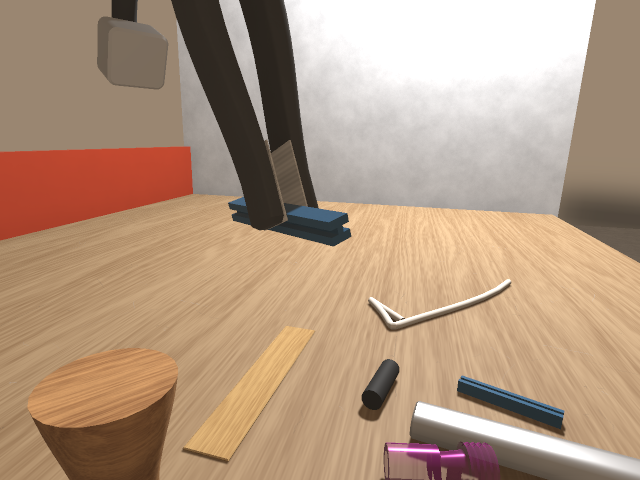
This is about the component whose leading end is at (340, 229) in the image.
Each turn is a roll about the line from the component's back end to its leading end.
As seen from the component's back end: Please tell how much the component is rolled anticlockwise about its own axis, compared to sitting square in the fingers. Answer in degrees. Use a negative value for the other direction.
-14.3
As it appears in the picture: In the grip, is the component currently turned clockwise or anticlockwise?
anticlockwise
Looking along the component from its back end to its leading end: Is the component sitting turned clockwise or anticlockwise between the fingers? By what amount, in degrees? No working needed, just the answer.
clockwise, 14.3°
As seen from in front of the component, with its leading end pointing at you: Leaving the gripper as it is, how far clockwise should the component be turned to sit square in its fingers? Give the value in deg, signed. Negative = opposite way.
14.3
